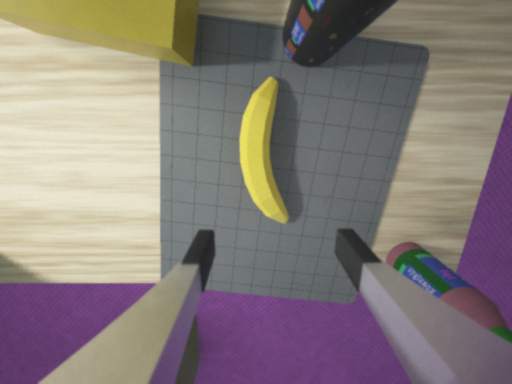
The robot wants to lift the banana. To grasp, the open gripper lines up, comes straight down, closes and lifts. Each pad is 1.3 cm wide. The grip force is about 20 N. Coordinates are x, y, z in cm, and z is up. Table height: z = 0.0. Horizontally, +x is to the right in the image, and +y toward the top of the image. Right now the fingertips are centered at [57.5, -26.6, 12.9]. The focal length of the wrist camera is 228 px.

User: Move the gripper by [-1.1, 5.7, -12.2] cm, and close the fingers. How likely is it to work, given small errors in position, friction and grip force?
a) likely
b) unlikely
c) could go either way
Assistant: a
